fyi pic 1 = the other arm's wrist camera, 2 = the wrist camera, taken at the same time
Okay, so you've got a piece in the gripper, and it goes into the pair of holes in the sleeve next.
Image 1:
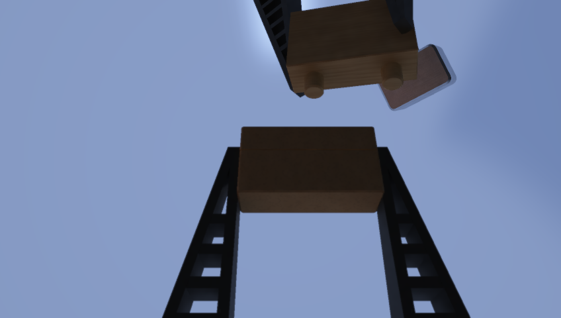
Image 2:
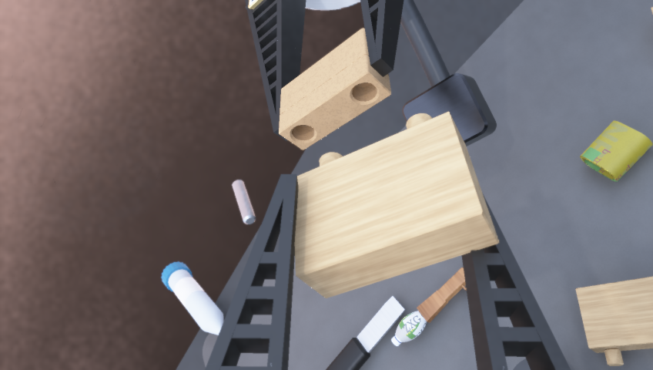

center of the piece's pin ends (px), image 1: (352, 88)
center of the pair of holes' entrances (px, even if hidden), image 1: (306, 138)
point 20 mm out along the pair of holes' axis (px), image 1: (304, 93)
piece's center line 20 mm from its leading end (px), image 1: (350, 51)
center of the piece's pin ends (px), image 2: (373, 141)
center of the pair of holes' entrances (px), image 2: (332, 115)
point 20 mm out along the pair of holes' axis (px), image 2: (334, 158)
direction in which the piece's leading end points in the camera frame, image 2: [-0.07, -0.77, 0.63]
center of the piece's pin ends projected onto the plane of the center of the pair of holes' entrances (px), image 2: (368, 84)
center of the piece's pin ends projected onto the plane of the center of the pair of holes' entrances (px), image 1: (359, 143)
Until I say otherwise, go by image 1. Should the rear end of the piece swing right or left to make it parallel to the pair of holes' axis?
left
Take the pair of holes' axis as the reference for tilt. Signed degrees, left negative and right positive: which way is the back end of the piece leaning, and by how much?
+4°
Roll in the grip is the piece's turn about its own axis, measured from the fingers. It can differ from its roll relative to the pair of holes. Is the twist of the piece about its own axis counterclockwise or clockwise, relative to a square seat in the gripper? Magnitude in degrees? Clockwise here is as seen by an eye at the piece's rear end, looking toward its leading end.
28 deg counterclockwise
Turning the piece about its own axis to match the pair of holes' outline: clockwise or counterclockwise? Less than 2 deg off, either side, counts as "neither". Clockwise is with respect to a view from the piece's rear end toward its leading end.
counterclockwise
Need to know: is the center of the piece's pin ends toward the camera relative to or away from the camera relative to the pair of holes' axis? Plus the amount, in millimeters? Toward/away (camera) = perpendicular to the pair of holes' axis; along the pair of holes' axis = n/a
5.4 mm away
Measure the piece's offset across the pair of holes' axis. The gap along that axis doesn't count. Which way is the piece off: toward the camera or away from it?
Away from the camera, 5.4 mm.
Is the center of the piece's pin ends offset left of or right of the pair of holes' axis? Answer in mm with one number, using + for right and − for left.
+17.2
